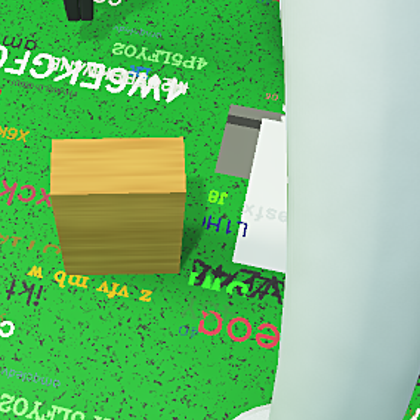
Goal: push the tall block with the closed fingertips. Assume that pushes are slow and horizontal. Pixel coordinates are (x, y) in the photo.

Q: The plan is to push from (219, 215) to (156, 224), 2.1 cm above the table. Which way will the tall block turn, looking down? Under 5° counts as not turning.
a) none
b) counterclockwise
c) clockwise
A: a
